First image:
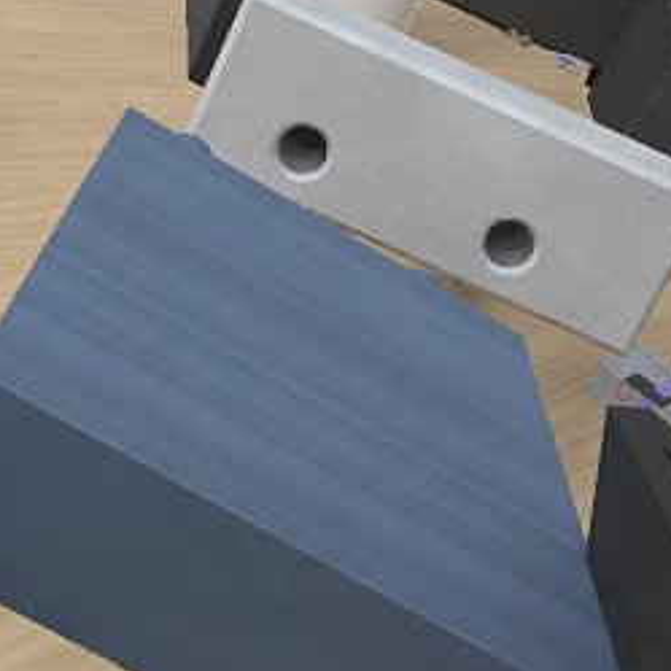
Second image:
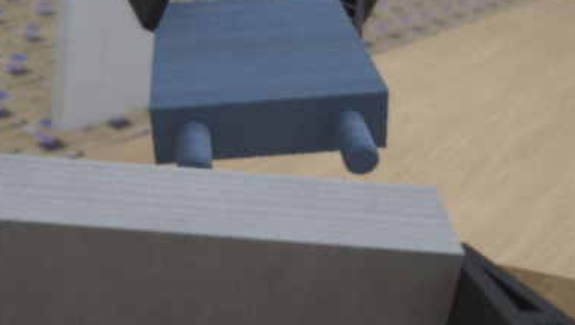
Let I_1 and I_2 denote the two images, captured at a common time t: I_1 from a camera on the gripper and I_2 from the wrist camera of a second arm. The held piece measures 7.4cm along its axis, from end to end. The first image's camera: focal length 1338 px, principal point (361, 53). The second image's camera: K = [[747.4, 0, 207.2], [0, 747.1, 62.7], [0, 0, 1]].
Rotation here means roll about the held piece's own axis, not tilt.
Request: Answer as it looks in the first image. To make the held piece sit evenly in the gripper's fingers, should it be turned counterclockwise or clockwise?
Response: Counterclockwise
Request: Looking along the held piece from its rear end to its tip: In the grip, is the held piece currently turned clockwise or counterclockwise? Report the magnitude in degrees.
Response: Clockwise, 27°
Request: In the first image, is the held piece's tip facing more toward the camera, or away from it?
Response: Away
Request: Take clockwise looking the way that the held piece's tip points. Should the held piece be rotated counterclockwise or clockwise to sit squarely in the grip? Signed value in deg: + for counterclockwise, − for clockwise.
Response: 27
